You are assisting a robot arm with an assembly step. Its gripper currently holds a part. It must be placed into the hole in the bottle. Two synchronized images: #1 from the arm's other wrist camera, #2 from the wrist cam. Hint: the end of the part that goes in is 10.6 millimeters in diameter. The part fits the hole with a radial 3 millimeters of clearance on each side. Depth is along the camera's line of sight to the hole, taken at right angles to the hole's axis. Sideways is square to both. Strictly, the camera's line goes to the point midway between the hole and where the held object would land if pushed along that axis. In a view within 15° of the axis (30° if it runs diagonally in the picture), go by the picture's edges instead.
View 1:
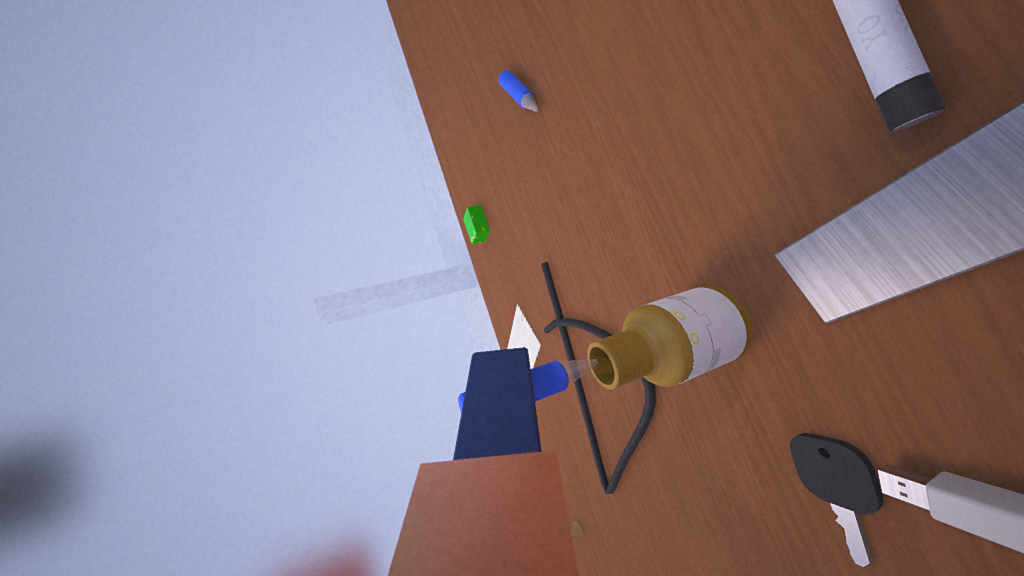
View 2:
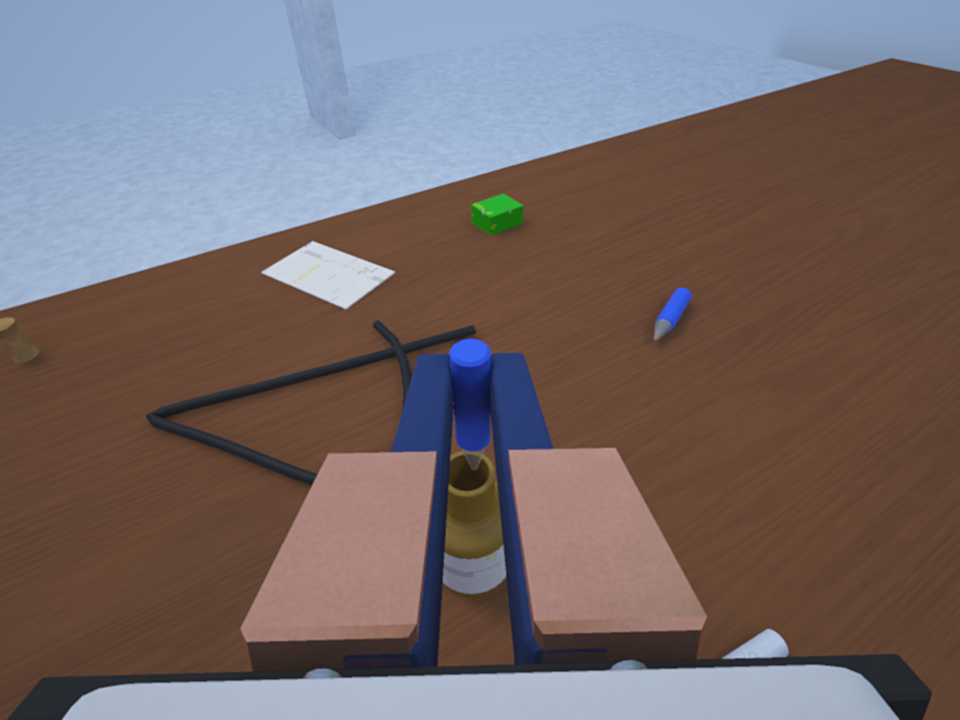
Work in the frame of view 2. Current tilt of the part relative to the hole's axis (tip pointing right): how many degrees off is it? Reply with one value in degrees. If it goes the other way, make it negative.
0
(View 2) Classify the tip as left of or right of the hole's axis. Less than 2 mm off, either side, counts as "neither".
Right
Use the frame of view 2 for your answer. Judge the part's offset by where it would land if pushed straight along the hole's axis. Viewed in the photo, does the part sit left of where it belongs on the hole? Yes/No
No
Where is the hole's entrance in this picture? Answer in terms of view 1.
[601, 365]
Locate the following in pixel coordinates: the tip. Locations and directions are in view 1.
[596, 361]
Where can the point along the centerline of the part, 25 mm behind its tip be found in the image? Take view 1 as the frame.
[544, 380]
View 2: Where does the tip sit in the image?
[474, 467]
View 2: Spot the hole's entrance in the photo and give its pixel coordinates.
[467, 472]
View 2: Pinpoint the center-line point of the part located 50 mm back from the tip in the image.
[470, 372]
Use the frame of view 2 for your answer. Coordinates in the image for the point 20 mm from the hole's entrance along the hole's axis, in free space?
[465, 438]
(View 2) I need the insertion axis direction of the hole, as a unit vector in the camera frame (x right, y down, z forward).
[0.02, 0.73, 0.68]
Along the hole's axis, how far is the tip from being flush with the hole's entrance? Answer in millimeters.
2.2 mm
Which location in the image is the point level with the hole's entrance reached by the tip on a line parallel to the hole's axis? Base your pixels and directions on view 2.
[474, 471]
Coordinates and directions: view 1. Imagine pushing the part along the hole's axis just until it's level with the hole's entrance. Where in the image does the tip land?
[600, 359]
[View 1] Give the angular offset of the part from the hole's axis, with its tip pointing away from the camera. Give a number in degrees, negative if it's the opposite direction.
0
